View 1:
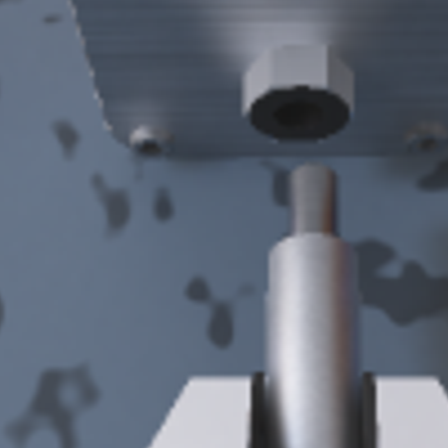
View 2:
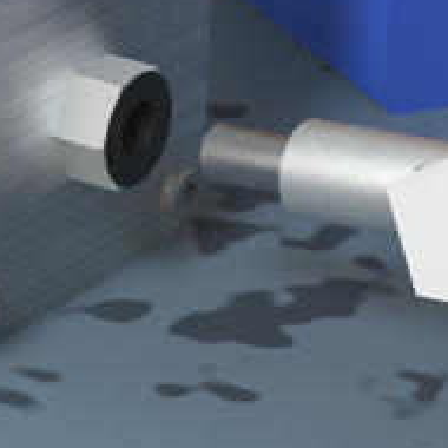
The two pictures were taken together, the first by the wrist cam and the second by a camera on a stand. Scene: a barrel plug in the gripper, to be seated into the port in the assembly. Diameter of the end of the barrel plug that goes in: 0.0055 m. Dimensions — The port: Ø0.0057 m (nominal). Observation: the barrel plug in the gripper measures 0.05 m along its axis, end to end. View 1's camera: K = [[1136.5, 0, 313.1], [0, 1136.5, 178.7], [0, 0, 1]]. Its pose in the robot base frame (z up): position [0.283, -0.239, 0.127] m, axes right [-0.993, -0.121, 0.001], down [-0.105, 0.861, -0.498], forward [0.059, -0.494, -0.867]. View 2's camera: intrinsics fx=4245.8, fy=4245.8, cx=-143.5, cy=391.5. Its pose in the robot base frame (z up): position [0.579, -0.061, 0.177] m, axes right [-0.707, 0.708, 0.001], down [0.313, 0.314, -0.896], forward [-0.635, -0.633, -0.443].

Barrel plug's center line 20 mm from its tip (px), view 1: (313, 334)
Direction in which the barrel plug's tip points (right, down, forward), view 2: [-0.78, -0.18, 0.59]
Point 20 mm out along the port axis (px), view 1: (301, 275)
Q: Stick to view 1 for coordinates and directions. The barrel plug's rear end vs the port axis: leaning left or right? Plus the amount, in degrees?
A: 1 degree left
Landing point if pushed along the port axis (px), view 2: (146, 133)
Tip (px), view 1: (313, 173)
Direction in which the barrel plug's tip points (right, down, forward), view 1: [0.00, -0.81, 0.58]
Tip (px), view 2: (209, 151)
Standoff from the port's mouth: 7.1 mm
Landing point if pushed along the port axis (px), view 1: (312, 119)
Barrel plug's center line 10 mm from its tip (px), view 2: (297, 166)
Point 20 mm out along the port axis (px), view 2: (316, 179)
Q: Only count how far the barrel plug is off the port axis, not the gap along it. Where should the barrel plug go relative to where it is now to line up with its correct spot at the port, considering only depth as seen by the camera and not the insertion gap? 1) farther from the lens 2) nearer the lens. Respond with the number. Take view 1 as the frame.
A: 2
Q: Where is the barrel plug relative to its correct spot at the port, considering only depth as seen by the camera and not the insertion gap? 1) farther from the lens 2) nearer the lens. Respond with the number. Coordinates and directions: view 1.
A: 1
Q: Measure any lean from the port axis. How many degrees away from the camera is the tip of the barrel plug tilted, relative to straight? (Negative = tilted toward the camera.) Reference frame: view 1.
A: 6°
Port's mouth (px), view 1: (299, 114)
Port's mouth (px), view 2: (138, 129)
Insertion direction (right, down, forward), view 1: [-0.02, -0.87, 0.50]
